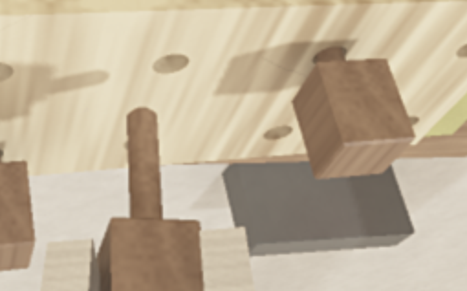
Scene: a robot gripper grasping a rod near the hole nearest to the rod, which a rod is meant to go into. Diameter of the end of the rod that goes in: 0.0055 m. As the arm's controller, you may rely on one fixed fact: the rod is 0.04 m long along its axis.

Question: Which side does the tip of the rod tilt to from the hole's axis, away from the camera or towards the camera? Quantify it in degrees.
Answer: 4 deg away
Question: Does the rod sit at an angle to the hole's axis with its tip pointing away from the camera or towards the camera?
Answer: Away
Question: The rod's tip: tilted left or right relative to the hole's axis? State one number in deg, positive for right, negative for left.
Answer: 7
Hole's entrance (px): (170, 64)
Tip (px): (141, 112)
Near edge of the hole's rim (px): (169, 54)
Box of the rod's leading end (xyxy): [131, 106, 152, 117]
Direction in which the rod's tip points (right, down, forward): [-0.05, -0.82, 0.57]
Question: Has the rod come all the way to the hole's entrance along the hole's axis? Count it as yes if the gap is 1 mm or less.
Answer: No
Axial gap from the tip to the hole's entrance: 9.1 mm
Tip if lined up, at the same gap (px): (180, 107)
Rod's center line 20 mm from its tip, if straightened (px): (162, 219)
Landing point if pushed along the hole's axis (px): (133, 68)
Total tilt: 8 deg
